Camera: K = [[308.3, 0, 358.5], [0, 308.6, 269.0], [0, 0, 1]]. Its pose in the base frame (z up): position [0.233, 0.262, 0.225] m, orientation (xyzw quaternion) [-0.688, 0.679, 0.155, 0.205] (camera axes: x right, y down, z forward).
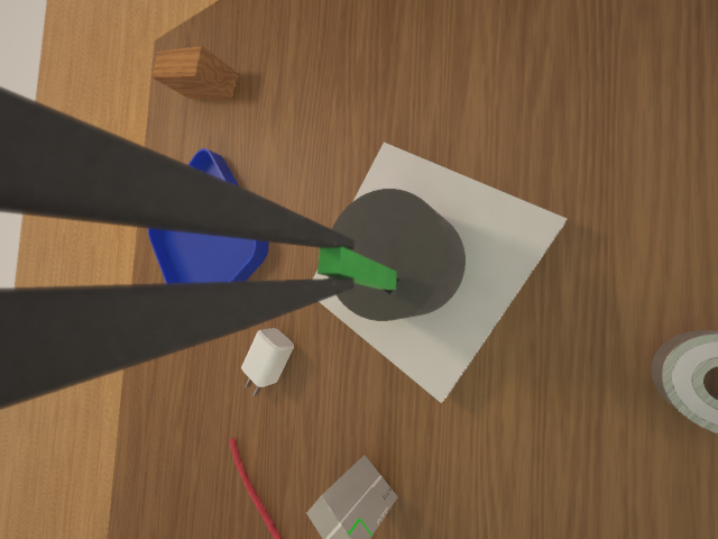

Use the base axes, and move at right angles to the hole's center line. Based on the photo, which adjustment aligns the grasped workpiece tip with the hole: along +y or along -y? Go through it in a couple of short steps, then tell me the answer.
Move down in the image ≈ 1.1 mm, along [-1.00, 0.07, 0.00]
Move farther from the camera ≈ 2.6 mm, along [0.07, 1.00, 0.00]
y: 1.1 × 0.07 + 2.6 × 1.0 = 2.7 mm
So: +y
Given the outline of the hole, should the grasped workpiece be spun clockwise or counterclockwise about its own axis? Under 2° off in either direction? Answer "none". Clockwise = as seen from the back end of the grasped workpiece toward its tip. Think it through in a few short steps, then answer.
Across its tip, its midline runs from (387, 288) to (388, 272)
Matched to the hole, that would run from (383, 287) to (392, 273)
So it's rolled about 31° counterclockwise
So: clockwise
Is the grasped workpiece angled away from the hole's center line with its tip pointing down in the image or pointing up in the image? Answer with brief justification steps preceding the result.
Tip at (388, 280)
50 mm back along its center line: (345, 265)
If it were straight, that would be at (336, 275)
The difference has a component of 10.2 px up in the image
At about 2.51 px/mm, that's 10.2 / 2.51 = 4.1 mm
Its back end leans asin(4.1 / 50) = 5° that way, so its tip points down in the image
So: down
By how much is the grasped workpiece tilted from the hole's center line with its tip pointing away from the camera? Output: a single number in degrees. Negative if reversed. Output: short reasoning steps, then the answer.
Tip at (388, 280)
50 mm back along its center line: (345, 265)
If it were straight, that would be at (336, 275)
The difference has a component of 7.4 px closer to the camera
At about 2.11 px/mm, that's 7.4 / 2.11 = 3.5 mm
Its back end leans asin(3.5 / 50) = 4° that way, so its tip points farther from the camera
So: 4
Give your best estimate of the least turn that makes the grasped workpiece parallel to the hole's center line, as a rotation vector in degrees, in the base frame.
[-4, -4, 0]
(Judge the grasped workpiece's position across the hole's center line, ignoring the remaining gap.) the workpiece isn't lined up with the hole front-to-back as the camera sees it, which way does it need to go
back, away from the camera
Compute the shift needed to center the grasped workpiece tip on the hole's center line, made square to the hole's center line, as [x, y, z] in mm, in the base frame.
[-0.9, 2.7, 0.0]
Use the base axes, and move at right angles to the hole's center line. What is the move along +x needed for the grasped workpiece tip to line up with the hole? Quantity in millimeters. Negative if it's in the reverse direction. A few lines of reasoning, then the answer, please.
Move down in the image ≈ 1.1 mm, along [-1.00, 0.07, 0.00]
Move farther from the camera ≈ 2.6 mm, along [0.07, 1.00, 0.00]
x: 1.1 × -1.0 + 2.6 × 0.07 = -0.9 mm
So: -0.9
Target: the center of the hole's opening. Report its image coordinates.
(387, 282)
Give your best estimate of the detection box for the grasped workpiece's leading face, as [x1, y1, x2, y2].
[379, 272, 396, 289]
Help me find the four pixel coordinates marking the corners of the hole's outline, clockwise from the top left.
(385, 270), (399, 279), (390, 294), (376, 285)
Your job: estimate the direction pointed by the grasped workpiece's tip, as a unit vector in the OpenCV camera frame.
[0.42, 0.15, 0.90]
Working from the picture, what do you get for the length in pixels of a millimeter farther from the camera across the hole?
1.6
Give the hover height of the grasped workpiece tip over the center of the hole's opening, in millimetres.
5.4
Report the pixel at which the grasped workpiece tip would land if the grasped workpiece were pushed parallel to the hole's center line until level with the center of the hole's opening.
(392, 280)
